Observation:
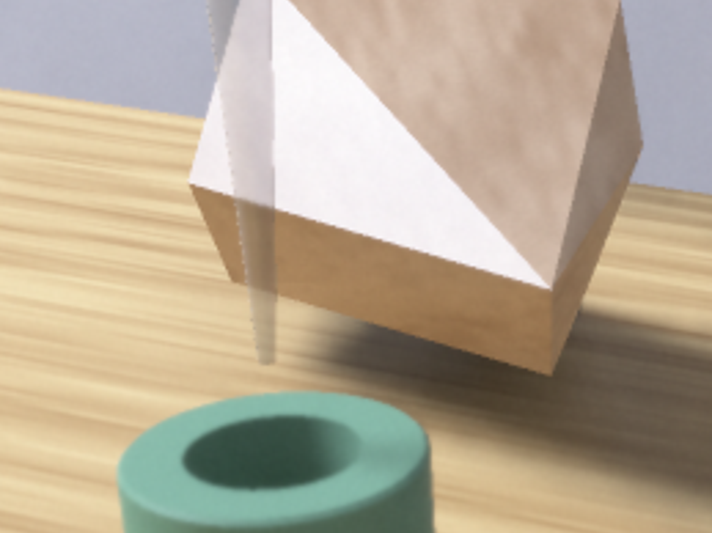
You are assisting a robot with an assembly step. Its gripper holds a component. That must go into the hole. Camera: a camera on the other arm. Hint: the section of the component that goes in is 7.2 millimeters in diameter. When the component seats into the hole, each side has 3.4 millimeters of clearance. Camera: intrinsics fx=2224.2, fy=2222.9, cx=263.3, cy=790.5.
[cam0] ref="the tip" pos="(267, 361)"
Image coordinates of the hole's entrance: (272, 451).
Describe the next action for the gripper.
It's lined up and straight, so guide it straight in.
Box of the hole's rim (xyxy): [182, 415, 363, 490]
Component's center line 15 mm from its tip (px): (252, 164)
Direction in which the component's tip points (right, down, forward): [0.07, 0.84, 0.53]
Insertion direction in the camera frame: [0.08, 0.84, 0.54]
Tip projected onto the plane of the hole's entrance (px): (275, 447)
